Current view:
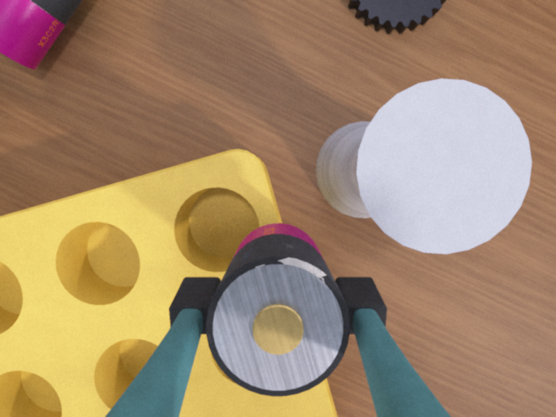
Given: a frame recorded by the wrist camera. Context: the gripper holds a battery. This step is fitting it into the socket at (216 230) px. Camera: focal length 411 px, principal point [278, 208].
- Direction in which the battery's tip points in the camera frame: [0.00, -0.09, 1.00]

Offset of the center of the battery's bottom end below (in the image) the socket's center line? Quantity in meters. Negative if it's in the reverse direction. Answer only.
0.011

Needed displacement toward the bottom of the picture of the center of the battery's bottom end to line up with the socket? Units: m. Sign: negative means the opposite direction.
-0.011
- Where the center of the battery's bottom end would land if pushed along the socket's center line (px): [278, 256]
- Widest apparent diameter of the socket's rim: 86 px
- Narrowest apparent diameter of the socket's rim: 84 px

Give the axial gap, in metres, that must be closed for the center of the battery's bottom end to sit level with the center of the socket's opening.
Can't tell exactly when looking along the axis: roughly 0.016 to 0.034 m. A look from the side would settle it.
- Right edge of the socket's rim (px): [259, 230]
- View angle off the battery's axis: 13.2 deg

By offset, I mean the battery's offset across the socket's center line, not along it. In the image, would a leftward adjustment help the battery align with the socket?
Yes

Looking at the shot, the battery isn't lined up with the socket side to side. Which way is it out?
Right
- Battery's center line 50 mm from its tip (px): [277, 311]

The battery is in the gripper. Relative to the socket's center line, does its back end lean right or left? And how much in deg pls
Right, 0.4 deg
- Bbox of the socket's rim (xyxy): [174, 187, 259, 271]
